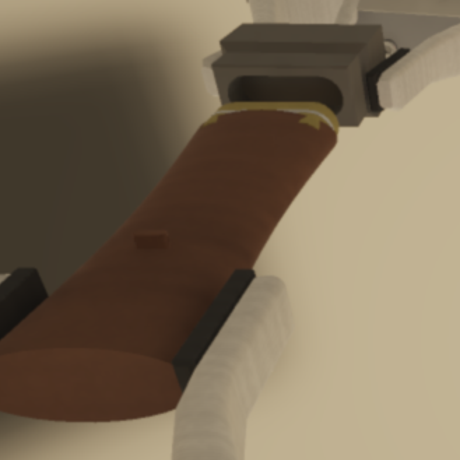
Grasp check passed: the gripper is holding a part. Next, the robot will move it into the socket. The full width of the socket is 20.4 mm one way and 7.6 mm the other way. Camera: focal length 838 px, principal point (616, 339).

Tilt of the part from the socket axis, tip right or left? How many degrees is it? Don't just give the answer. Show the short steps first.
Tip at (278, 122)
50 mm back along its center line: (164, 275)
If it were straight, that would be at (148, 274)
The difference has a component of 15.3 px right
At about 8.57 px/mm, that's 15.3 / 8.57 = 1.8 mm
Its back end leans asin(1.8 / 50) = 2° that way, so its tip points left
Final answer: left, 2°

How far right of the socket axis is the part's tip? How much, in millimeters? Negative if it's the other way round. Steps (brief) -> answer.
Tip at (278, 122), socket at (285, 97)
Gap along the axis ≈ 12.6 mm
Pushed straight in, it lands at (300, 97)
Its miss has a component of 14.5 px right
Scale that way ≈ 5.62 px/mm
Offset = 14.5 / 5.62 = 2.6 mm
Final answer: 2.6

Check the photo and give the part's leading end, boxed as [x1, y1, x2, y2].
[219, 102, 337, 142]

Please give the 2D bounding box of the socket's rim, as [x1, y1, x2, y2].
[227, 75, 343, 118]

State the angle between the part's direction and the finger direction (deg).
2°

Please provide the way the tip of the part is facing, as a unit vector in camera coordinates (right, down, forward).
[-0.06, -0.57, 0.82]

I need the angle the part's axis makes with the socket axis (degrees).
2°
